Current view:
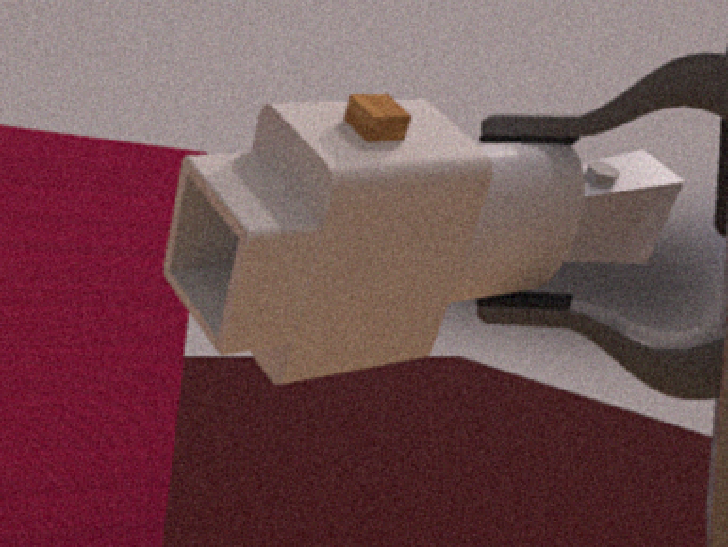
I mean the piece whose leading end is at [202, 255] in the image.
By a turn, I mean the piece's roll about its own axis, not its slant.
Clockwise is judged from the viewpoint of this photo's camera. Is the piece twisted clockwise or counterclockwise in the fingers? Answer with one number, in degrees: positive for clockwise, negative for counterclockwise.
26
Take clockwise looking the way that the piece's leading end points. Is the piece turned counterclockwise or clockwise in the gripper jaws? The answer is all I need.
Counterclockwise
